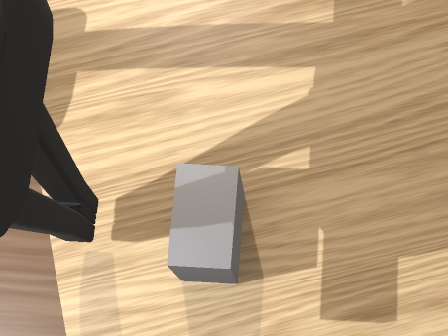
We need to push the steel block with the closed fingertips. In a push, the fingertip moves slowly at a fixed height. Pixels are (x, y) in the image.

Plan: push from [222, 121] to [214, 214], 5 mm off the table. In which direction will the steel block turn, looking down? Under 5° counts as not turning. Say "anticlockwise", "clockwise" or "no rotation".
no rotation
